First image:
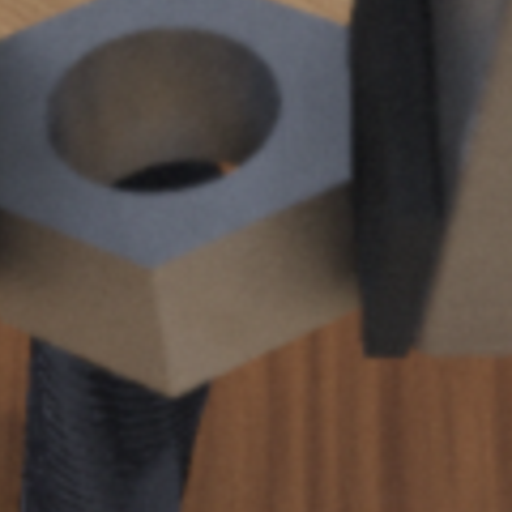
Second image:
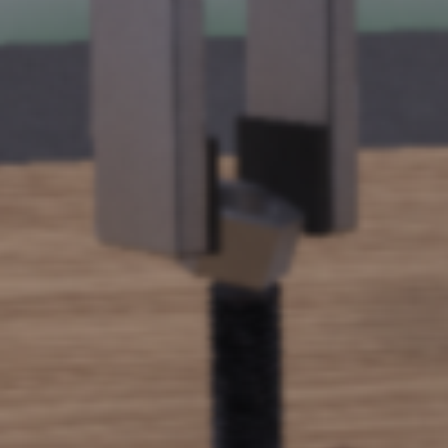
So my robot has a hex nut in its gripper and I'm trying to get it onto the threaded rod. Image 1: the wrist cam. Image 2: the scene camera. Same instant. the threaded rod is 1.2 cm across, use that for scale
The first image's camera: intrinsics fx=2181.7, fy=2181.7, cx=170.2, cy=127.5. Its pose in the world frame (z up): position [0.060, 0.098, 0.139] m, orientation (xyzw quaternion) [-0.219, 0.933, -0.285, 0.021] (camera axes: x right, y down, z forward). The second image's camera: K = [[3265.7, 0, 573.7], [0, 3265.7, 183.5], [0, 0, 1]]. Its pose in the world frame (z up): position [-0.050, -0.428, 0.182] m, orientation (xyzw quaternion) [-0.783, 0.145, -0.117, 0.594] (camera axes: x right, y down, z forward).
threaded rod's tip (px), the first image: (143, 214)
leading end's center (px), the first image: (182, 239)
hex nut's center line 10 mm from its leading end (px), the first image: (162, 109)
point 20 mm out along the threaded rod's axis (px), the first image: (174, 7)
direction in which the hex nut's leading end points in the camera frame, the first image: [0.10, 0.71, 0.70]
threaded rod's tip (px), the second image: (244, 284)
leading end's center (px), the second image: (219, 261)
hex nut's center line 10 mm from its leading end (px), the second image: (236, 201)
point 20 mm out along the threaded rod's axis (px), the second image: (242, 159)
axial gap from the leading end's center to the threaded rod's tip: 3.4 mm
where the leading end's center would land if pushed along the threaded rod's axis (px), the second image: (219, 282)
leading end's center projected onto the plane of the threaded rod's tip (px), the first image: (176, 270)

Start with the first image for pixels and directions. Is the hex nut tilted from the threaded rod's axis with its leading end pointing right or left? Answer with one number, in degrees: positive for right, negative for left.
12

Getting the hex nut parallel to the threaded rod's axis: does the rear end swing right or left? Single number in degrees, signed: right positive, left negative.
12

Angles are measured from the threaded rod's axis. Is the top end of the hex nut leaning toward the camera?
No

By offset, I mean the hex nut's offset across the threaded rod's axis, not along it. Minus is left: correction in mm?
-2.4 mm

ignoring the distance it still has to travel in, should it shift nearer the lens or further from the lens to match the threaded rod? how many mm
further from the lens, 3.3 mm

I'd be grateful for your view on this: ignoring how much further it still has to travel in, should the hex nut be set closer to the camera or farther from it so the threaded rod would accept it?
farther
